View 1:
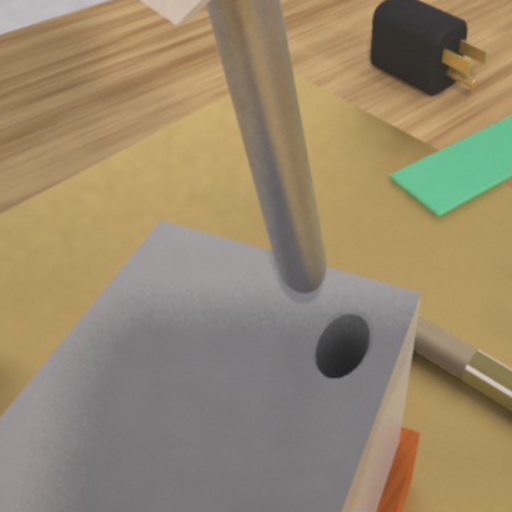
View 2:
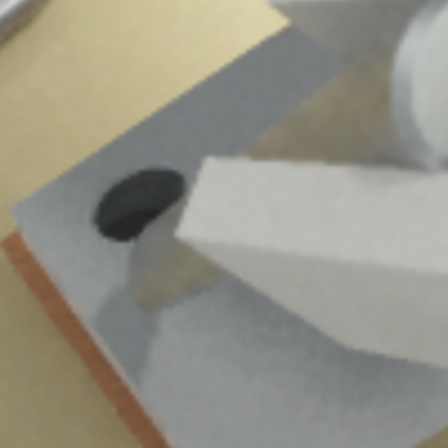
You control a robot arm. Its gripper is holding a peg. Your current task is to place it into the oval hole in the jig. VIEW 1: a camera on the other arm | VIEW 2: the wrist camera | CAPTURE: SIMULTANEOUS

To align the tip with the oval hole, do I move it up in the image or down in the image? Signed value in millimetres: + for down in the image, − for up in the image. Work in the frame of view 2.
-11.0
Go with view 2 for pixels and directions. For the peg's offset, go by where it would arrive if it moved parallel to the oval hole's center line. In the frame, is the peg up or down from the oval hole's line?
It's down from the line in the frame.
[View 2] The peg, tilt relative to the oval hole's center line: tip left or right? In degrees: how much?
Left, 10°
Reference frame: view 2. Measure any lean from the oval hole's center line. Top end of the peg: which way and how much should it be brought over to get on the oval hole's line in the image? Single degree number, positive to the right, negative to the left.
-10°
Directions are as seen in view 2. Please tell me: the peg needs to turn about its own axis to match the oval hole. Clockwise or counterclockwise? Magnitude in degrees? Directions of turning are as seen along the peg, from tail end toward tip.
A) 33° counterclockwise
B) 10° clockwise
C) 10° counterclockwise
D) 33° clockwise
D
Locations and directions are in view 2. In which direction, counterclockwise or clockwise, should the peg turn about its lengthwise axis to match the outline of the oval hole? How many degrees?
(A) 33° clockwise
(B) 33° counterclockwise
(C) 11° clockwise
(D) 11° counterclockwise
A
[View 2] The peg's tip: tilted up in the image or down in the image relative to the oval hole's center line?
Down
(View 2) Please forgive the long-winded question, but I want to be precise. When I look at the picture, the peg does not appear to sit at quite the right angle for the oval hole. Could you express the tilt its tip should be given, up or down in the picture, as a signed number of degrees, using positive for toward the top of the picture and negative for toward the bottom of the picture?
+2°
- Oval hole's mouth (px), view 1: (343, 342)
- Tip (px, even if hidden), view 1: (301, 261)
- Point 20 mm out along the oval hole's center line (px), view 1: (346, 270)
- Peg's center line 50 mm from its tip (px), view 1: (252, 42)
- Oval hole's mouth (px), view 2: (140, 203)
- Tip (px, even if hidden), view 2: (161, 264)
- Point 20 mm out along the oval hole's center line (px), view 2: (144, 183)
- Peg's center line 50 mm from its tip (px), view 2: (267, 197)
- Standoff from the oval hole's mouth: 13.9 mm
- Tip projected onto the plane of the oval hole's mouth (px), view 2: (157, 273)
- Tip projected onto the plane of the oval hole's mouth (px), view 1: (301, 310)
